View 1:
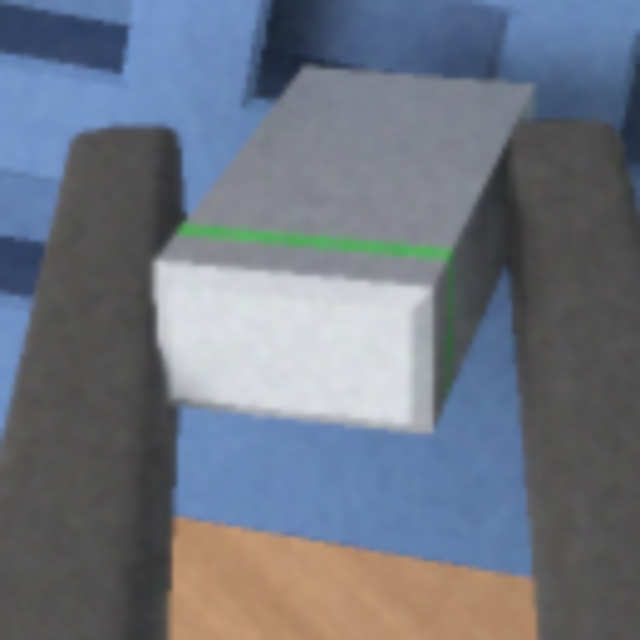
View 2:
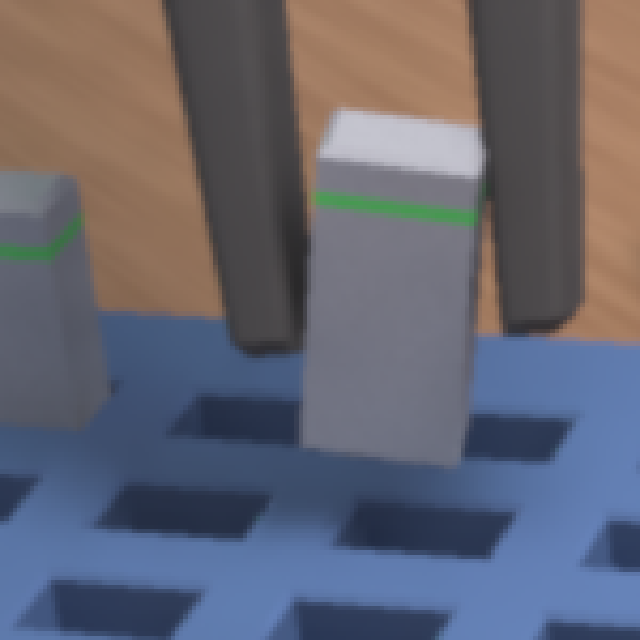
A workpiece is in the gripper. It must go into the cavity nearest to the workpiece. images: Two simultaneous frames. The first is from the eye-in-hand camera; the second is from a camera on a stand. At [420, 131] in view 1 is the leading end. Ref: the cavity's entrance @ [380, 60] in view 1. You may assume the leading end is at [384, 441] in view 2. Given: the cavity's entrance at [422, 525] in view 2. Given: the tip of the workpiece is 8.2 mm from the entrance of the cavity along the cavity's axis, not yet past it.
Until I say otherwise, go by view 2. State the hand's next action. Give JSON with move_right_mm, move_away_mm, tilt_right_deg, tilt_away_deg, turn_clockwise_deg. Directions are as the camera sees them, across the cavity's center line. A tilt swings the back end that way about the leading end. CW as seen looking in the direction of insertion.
{"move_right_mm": 2.5, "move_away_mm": -2.0, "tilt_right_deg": -9, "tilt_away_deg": 6, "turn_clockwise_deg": 10}
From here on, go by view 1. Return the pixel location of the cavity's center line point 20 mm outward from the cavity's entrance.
[367, 192]
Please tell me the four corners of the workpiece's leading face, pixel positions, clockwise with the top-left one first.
[322, 77], [521, 92], [519, 186], [323, 169]
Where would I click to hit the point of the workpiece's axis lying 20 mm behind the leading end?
[347, 255]
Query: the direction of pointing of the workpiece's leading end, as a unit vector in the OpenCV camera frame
[0.23, -0.31, 0.92]
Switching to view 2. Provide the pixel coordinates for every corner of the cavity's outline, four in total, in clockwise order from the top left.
[361, 494], [516, 506], [484, 556], [327, 543]
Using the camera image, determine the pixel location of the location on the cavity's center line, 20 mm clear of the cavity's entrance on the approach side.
[397, 335]
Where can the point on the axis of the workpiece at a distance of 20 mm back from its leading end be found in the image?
[396, 258]
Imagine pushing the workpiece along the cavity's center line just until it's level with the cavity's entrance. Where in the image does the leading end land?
[394, 517]
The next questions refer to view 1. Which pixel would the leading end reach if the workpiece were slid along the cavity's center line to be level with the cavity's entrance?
[423, 80]
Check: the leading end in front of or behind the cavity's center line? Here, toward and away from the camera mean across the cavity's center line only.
Behind
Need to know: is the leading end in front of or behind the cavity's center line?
Behind
